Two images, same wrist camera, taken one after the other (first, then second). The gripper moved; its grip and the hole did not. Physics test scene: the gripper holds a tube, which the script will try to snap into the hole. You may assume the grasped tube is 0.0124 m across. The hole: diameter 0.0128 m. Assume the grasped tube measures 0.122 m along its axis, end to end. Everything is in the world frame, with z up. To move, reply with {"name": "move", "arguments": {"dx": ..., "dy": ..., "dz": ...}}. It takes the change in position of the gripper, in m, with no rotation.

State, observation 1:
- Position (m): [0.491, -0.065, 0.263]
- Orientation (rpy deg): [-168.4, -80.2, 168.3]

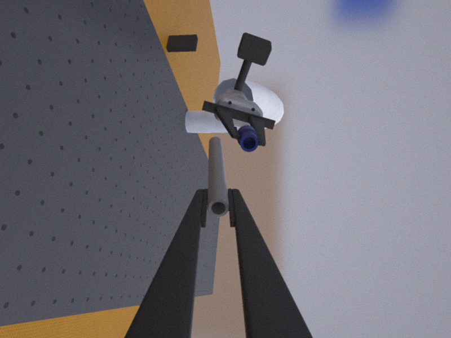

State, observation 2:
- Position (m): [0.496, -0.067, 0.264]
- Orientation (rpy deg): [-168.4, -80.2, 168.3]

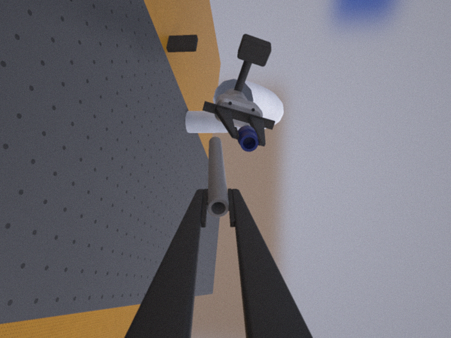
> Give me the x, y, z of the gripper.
[0.496, -0.067, 0.264]
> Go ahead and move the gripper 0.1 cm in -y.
{"name": "move", "arguments": {"dx": 0.000, "dy": -0.001, "dz": 0.000}}
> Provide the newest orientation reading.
[-168.4, -80.2, 168.3]
